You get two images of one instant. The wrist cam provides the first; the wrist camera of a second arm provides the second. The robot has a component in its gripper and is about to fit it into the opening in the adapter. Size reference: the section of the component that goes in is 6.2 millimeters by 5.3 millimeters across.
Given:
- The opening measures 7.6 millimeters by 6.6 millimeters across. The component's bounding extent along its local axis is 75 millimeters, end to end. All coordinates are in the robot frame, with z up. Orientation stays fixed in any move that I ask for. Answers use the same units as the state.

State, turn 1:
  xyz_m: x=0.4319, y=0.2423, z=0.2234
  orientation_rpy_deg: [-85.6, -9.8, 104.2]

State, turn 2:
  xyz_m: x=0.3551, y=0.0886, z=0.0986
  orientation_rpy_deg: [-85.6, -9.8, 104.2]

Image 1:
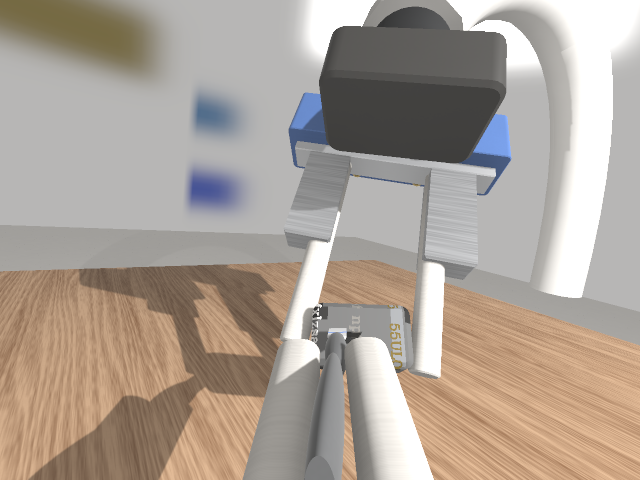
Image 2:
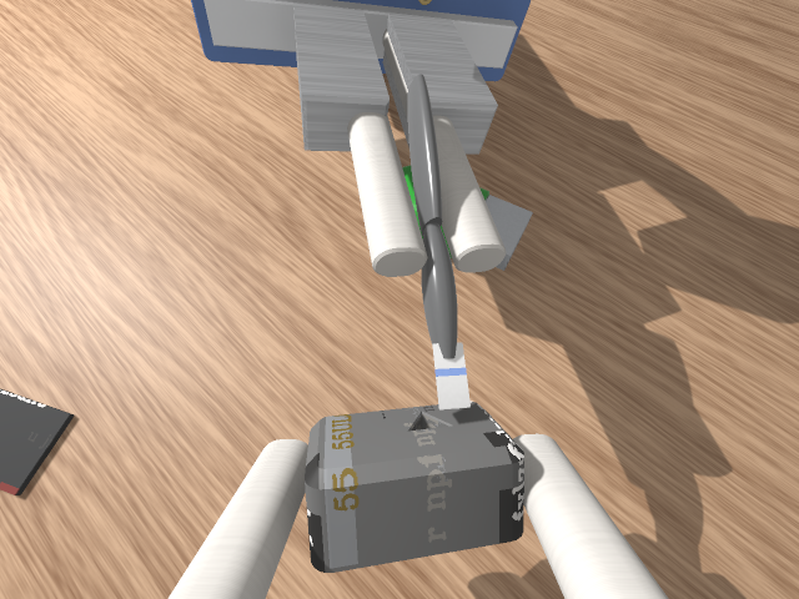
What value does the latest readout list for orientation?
[-85.6, -9.8, 104.2]
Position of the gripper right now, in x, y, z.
x=0.3551, y=0.0886, z=0.0986
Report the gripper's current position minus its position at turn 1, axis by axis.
x=-0.0768, y=-0.1537, z=-0.1248
